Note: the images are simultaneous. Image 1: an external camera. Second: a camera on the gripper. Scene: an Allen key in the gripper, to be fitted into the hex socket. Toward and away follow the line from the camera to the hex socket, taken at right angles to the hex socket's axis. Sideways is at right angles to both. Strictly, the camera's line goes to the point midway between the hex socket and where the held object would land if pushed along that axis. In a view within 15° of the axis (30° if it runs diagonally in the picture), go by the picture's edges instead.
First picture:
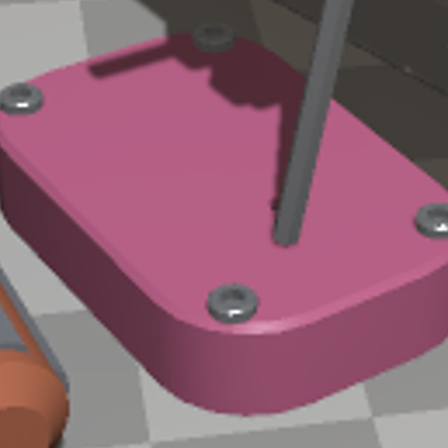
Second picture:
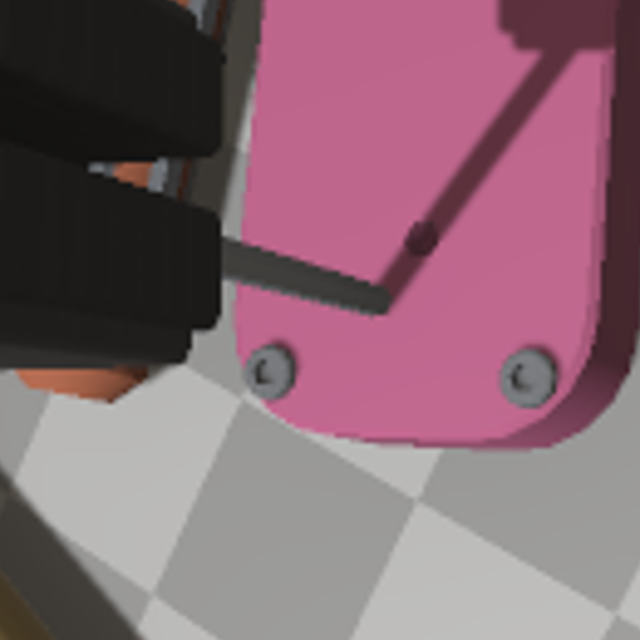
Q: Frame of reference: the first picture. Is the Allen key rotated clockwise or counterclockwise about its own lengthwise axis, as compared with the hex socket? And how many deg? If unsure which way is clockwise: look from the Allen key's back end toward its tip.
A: Can't tell exactly from this view: somewhere between 4° clockwise and 30° counterclockwise. I'd look again from closer, or from another side.

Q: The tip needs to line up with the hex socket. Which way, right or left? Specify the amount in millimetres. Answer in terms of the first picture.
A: 0.0 mm

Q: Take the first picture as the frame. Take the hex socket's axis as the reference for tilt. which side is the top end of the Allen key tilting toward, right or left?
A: right

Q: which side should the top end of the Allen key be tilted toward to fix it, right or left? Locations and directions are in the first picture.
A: left

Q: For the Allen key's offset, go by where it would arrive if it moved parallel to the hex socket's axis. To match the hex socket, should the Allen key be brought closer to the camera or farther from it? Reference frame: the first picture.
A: Farther

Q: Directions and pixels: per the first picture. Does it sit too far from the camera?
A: No.
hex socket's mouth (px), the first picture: (284, 204)
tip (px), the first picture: (284, 238)
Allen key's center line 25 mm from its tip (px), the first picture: (330, 36)
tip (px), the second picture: (378, 301)
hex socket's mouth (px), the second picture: (422, 239)
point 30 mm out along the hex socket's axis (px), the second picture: (246, 162)
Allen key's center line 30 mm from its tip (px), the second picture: (253, 266)
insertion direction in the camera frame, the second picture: [0.39, 0.08, 0.92]
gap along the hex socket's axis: 0.4 mm
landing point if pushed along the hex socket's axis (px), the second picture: (380, 302)
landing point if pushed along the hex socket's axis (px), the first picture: (284, 241)
